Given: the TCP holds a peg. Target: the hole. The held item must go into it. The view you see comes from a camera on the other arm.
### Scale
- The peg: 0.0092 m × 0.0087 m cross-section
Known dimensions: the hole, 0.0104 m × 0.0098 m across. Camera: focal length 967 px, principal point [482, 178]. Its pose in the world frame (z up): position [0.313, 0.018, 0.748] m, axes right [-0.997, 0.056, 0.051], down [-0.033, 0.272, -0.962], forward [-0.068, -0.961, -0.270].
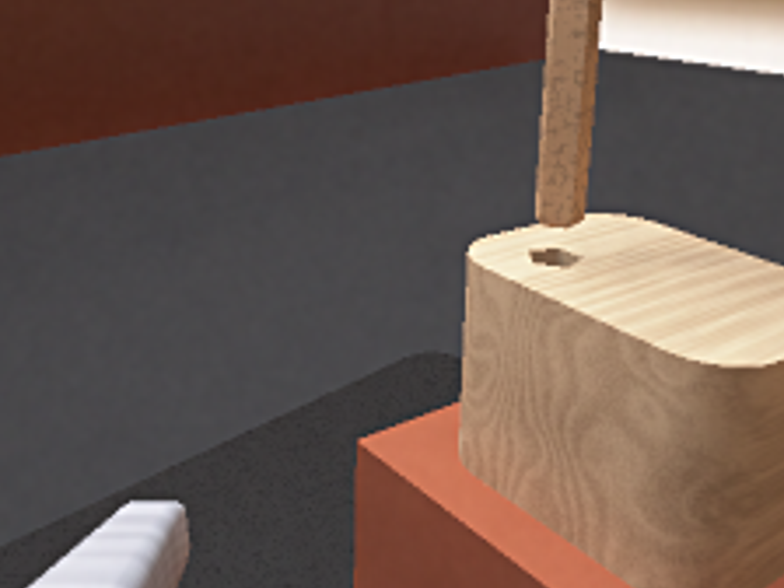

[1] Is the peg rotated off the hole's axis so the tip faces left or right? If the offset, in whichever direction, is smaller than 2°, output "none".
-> none
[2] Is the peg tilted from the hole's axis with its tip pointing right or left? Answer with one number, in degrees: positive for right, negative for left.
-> 0.0
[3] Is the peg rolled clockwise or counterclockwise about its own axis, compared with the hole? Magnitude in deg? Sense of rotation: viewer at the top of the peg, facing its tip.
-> Can't tell exactly from this view: somewhere between 22.0° clockwise and 10.0° counterclockwise. A closer look or another angle would help.
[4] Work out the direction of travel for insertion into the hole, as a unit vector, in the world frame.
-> [0.00, 0.00, -1.00]
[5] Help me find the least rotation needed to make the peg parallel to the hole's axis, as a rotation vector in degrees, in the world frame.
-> [0, 0, 0]
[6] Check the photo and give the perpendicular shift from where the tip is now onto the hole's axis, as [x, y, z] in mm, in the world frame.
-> [0.2, 0.4, 0.0]
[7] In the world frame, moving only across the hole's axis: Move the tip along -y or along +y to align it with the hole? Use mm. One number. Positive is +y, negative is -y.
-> 0
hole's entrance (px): [554, 257]
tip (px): [558, 222]
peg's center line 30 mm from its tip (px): [570, 57]
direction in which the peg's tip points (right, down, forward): [-0.05, 0.96, 0.27]
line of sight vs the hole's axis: 70.0°
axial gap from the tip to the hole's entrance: 7 mm
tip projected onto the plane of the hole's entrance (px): [555, 256]
